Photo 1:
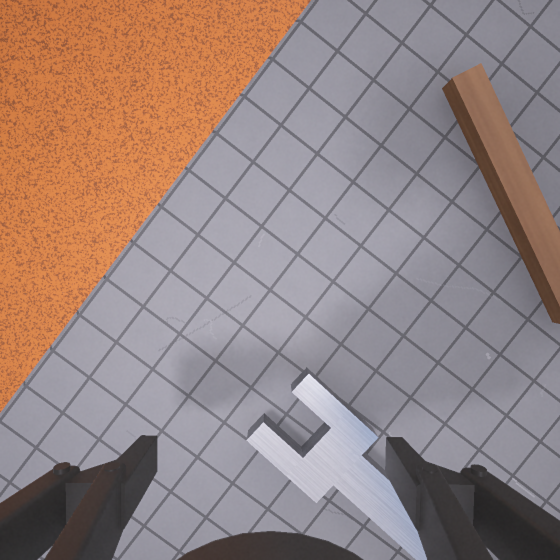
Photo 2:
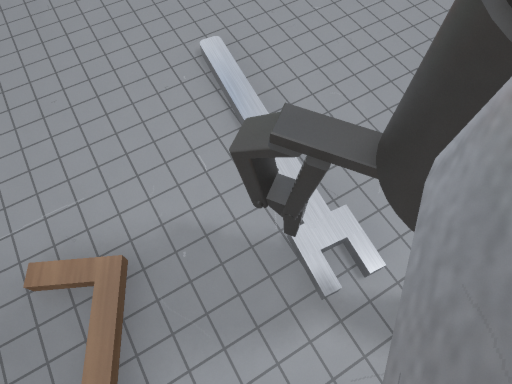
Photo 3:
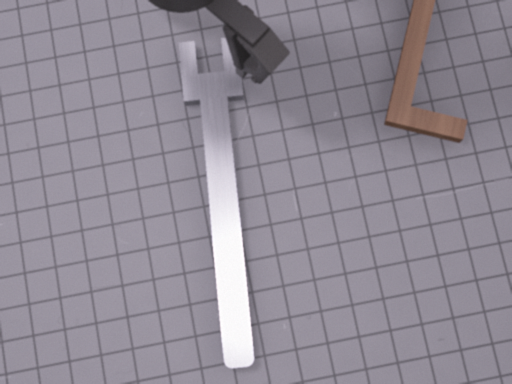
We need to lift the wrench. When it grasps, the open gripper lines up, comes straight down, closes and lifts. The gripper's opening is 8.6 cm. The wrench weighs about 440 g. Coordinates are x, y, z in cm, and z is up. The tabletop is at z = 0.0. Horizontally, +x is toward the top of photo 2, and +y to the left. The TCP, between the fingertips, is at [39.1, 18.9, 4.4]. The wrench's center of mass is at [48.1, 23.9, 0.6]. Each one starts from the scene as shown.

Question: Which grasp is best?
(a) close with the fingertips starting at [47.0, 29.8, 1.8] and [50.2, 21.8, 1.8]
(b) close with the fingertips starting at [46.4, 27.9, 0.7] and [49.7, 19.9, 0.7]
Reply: (b)

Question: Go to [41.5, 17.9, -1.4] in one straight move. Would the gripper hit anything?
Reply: Yes.

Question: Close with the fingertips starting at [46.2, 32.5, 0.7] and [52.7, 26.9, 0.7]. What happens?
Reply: A finger hits the wrench on the way in.

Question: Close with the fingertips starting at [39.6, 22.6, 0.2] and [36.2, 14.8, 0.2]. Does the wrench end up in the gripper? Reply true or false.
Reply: false

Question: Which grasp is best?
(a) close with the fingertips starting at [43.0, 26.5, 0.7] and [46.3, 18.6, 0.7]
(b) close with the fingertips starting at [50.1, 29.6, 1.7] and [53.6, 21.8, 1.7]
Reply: (a)

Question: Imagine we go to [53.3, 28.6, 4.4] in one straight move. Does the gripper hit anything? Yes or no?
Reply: No

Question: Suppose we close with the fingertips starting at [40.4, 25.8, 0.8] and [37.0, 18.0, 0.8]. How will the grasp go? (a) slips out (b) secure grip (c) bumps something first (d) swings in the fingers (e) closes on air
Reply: d

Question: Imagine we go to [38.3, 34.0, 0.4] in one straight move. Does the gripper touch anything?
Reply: Yes

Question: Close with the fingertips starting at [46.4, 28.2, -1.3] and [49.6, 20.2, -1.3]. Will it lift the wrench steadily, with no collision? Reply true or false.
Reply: false

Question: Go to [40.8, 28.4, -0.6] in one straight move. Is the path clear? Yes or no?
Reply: No
